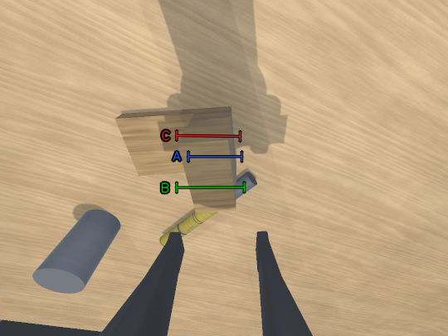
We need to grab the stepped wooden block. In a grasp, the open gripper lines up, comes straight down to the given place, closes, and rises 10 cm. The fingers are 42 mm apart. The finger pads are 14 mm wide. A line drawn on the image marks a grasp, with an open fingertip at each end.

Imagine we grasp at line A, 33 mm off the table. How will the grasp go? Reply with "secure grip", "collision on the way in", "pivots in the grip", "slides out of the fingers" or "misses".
secure grip
